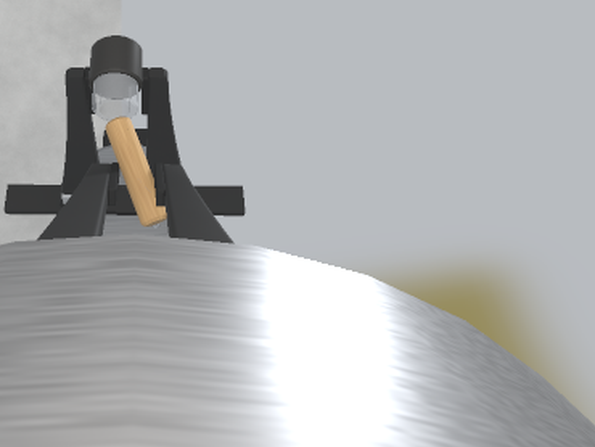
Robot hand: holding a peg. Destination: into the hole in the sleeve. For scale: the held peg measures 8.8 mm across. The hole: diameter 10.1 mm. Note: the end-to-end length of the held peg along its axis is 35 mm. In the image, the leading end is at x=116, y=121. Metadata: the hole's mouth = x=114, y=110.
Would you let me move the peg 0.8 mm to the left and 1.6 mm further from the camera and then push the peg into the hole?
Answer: Not yet. That move goes the wrong way. Swing the peg's tail end 21° to the left and 9° nearer to the camera, pivoting on its leading end. Move the peg 0.8 mm to the left and 1.6 mm nearer to the camera. Then guide it straight in.
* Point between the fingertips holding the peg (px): x=136, y=170
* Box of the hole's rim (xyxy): [99, 101, 130, 118]
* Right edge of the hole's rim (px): x=130, y=110
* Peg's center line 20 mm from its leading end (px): x=138, y=177
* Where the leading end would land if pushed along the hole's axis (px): x=117, y=113
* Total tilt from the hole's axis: 23°
